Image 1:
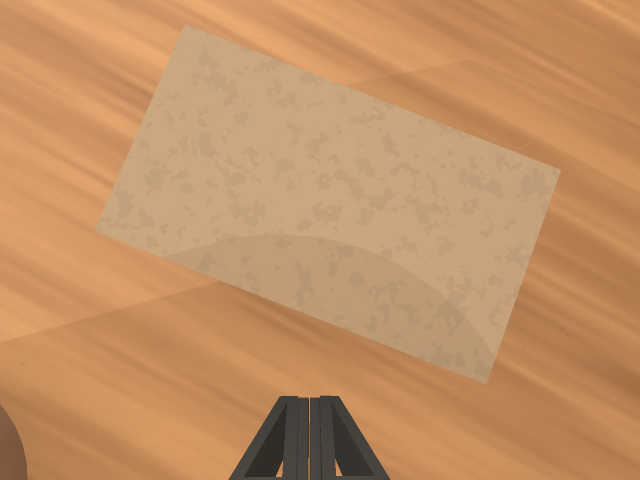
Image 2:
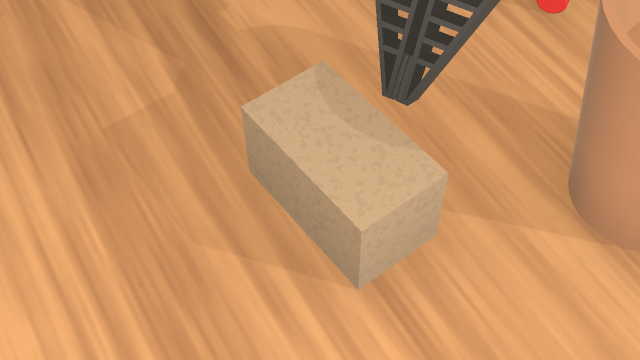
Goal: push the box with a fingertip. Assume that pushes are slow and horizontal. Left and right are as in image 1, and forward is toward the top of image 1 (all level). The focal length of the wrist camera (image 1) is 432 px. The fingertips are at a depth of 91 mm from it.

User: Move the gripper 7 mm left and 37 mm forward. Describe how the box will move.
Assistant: It slides, and turns clockwise by about 10° (seen from above).
